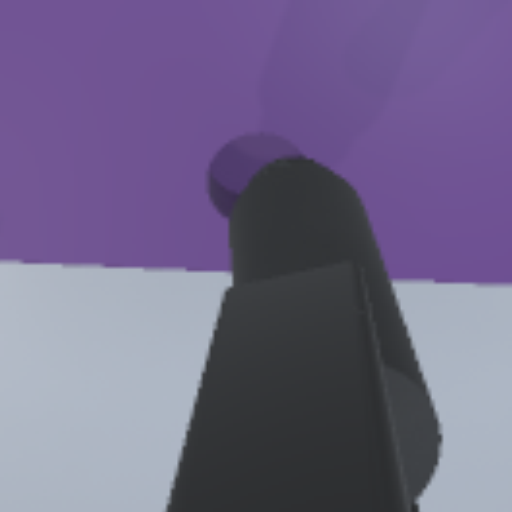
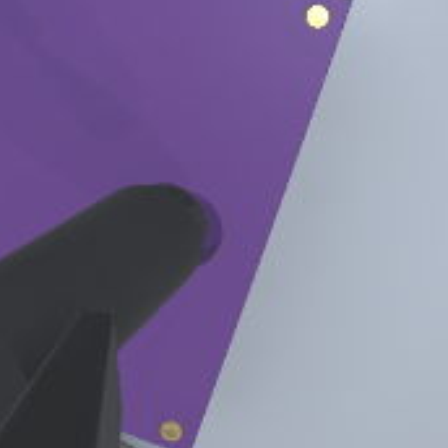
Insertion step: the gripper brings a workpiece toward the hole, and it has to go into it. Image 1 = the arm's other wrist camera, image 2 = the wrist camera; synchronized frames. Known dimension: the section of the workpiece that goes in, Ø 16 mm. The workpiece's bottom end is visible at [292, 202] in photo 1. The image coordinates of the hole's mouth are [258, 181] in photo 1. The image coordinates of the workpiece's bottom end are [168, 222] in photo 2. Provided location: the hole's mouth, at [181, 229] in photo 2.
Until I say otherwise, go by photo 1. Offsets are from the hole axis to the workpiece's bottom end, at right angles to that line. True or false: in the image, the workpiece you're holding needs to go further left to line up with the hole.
True

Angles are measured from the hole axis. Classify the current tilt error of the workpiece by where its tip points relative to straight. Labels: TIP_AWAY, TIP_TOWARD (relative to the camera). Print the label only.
TIP_AWAY

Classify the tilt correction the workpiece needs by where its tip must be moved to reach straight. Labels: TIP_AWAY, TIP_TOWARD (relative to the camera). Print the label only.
TIP_TOWARD

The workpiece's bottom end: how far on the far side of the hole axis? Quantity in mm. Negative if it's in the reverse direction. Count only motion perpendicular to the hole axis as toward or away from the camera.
0
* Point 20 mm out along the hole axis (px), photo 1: [268, 234]
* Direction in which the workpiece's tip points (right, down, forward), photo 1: [-0.04, -0.35, 0.93]
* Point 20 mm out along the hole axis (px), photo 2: [161, 257]
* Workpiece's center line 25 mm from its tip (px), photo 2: [122, 258]
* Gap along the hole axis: 12 mm
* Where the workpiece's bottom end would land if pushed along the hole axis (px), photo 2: [179, 207]
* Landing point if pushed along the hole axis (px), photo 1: [285, 173]
